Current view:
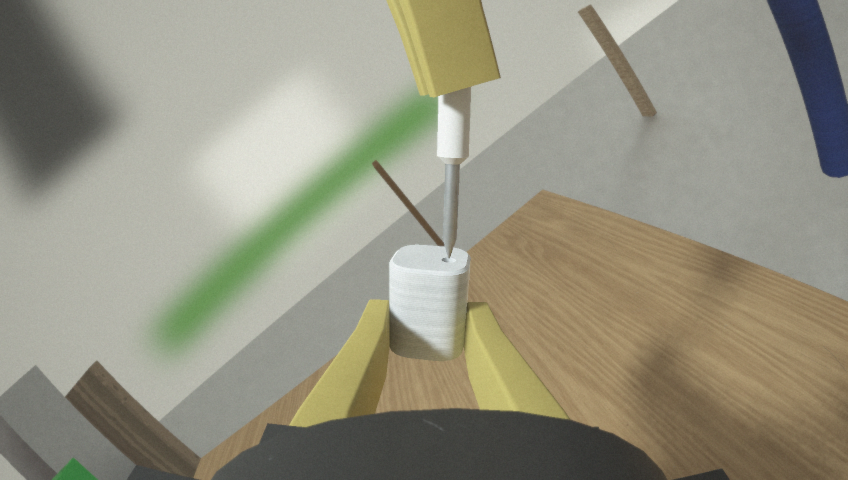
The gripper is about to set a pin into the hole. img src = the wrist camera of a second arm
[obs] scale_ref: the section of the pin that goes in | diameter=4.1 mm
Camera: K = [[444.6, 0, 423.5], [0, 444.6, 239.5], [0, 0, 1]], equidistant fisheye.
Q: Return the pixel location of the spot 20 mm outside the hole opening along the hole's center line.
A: (451, 197)
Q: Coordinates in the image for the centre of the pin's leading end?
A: (448, 258)
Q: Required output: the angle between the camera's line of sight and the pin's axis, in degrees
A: 70.5°
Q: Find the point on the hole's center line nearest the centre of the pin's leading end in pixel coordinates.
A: (449, 247)
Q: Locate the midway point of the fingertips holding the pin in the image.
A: (457, 86)
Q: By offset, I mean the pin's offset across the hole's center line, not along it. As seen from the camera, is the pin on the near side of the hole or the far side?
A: near
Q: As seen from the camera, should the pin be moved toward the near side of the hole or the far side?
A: far
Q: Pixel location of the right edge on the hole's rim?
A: (456, 260)
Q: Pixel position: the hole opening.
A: (448, 260)
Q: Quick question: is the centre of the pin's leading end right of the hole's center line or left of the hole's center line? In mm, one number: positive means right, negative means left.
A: 0
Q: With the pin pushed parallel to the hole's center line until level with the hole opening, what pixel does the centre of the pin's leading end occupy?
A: (448, 270)
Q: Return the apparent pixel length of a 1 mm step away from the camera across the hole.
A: 1.1
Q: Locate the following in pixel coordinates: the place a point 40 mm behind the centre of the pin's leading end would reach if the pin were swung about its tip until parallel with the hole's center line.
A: (455, 118)
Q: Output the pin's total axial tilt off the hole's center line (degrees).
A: 1.1°
